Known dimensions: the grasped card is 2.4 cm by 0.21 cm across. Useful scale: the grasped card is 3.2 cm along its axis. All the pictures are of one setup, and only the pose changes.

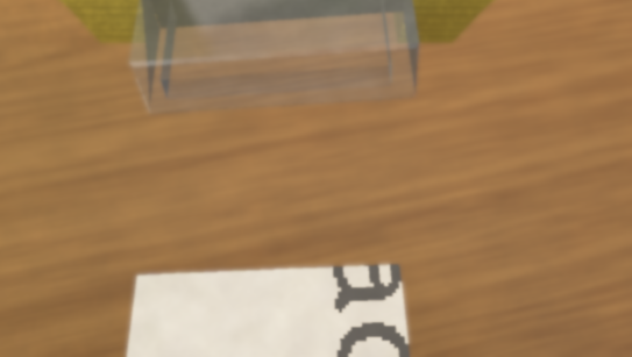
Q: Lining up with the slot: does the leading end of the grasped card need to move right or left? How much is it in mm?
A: Right, 0.7 mm
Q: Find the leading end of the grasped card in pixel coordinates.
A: (267, 273)
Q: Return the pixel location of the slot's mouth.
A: (276, 82)
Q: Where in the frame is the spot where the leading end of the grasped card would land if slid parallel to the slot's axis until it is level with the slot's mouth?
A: (269, 81)

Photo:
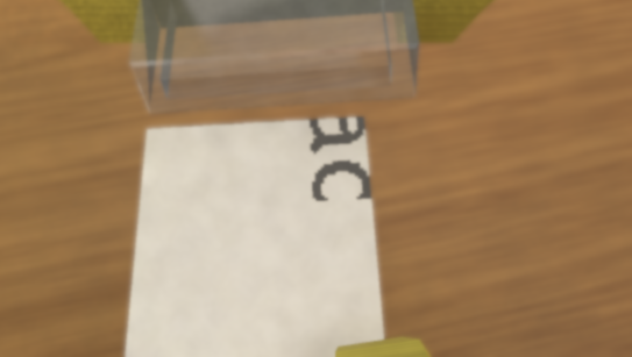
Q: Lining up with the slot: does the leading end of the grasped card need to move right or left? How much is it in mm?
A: Right, 2.2 mm
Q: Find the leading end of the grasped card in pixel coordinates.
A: (255, 126)
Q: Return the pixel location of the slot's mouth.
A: (276, 82)
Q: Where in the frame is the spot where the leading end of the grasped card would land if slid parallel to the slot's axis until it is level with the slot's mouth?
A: (256, 97)

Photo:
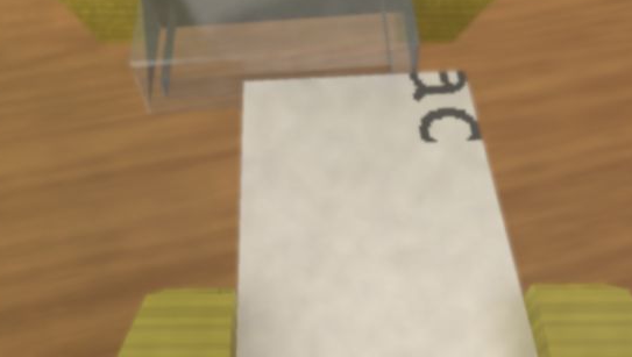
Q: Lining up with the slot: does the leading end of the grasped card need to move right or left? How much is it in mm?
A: Left, 8.5 mm
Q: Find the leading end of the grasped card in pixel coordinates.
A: (353, 81)
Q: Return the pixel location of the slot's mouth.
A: (276, 82)
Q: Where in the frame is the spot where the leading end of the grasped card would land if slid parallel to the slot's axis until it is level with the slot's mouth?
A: (352, 78)

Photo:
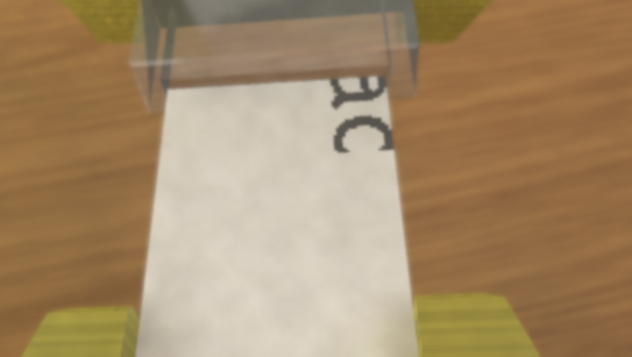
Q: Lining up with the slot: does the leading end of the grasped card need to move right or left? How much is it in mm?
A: 0.0 mm
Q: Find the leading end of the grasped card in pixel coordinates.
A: (276, 87)
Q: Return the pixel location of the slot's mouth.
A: (276, 82)
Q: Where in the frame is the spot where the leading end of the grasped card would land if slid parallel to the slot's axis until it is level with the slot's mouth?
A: (276, 82)
